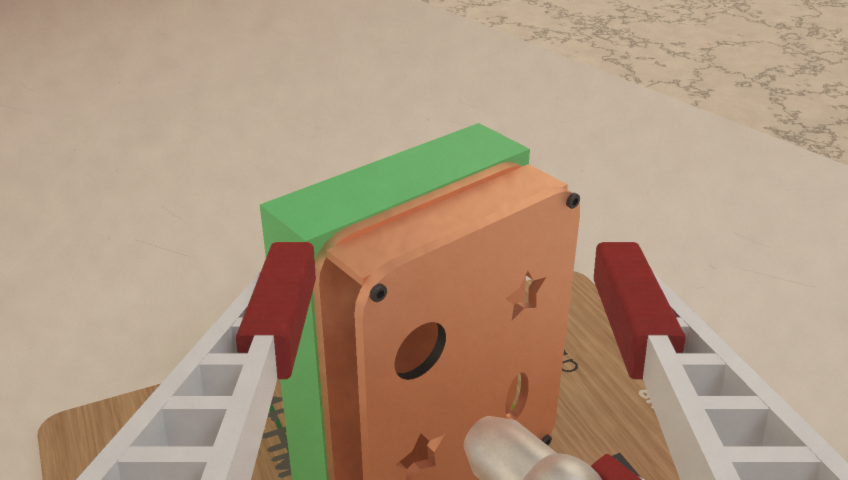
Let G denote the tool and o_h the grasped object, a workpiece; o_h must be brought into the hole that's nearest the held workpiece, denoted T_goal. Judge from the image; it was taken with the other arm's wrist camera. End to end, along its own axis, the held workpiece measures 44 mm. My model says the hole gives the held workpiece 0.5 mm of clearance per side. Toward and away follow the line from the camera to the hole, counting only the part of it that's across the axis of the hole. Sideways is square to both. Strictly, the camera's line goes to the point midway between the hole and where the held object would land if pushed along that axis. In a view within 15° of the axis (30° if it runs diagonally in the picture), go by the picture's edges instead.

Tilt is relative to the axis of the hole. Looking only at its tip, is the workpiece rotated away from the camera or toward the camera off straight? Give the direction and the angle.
Toward the camera, 3°
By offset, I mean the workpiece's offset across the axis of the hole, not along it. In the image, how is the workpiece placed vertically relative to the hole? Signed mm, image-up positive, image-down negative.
-8 mm
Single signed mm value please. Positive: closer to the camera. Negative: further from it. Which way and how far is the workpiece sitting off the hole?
-10
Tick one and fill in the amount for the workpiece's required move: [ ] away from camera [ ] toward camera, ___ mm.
Toward camera, 10 mm
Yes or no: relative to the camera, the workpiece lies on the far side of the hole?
Yes
